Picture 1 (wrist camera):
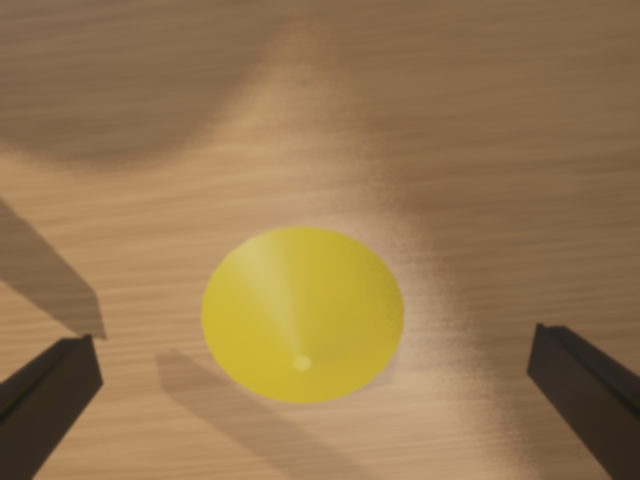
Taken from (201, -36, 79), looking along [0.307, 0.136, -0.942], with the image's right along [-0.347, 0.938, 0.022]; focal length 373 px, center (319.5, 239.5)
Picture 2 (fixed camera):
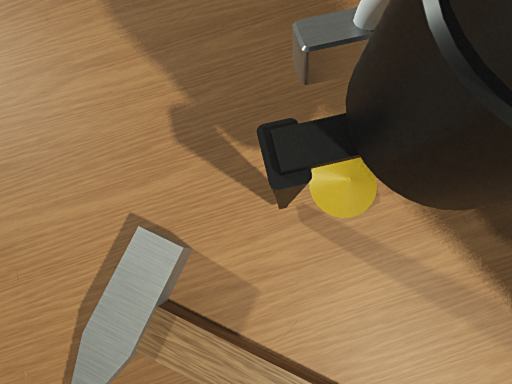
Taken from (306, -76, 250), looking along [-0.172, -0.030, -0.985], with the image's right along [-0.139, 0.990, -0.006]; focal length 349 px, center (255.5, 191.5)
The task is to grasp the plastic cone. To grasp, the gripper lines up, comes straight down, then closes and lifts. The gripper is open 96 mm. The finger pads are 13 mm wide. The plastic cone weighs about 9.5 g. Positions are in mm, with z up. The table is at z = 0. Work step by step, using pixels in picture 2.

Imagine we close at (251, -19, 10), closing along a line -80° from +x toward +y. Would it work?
Open fingertips: (280, 188) and (417, 182)
Their height above the table: 10 mm
Way in: clear.
The fingers overlap it by 5 mm from their tips.
They meet a corner or a slope.
That's too steep for friction to hold.
Answer: No.
